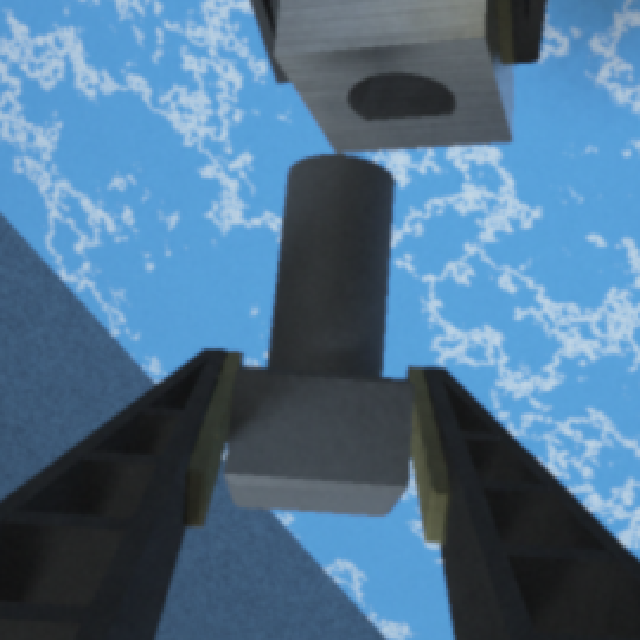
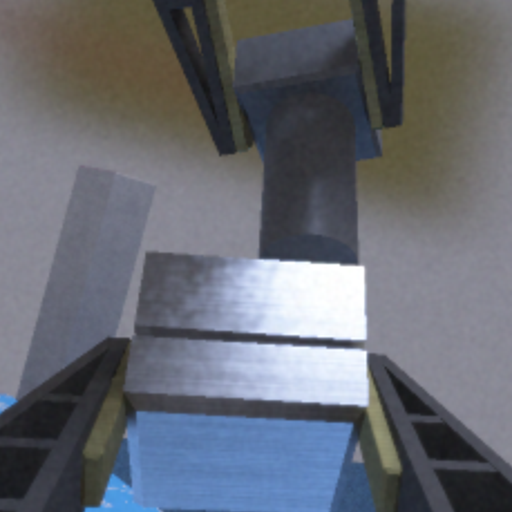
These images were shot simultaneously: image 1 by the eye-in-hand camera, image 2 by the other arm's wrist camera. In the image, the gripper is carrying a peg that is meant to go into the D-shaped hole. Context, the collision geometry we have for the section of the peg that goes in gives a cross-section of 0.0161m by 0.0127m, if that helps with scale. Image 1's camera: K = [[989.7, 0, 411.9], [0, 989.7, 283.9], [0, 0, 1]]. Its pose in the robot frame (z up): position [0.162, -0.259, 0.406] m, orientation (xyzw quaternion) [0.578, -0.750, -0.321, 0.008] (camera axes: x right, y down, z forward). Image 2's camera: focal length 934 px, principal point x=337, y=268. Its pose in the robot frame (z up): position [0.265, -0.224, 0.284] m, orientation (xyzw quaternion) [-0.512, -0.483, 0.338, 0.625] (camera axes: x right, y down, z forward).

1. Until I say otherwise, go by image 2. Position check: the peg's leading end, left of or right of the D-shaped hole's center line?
right
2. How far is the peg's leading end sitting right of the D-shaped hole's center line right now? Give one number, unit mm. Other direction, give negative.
8.7
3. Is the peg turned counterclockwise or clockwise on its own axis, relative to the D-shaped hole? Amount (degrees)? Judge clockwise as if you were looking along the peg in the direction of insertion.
20° clockwise
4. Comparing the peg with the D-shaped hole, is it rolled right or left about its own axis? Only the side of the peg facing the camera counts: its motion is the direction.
left
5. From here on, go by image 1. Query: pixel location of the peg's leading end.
x=341, y=179
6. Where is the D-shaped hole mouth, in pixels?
x=401, y=102
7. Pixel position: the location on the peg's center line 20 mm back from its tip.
x=330, y=306
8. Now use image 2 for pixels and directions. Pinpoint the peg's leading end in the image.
x=308, y=266
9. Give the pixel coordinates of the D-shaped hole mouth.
x=250, y=323
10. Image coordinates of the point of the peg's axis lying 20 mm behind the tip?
x=309, y=176
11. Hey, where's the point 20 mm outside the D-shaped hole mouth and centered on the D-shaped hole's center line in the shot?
x=256, y=224
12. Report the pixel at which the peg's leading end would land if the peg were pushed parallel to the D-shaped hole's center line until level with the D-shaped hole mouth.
x=307, y=328
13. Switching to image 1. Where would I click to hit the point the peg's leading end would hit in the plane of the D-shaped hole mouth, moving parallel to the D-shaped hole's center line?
x=347, y=107
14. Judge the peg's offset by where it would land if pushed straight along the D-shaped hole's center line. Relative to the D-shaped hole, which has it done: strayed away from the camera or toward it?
away
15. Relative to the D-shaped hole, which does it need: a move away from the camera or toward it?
toward
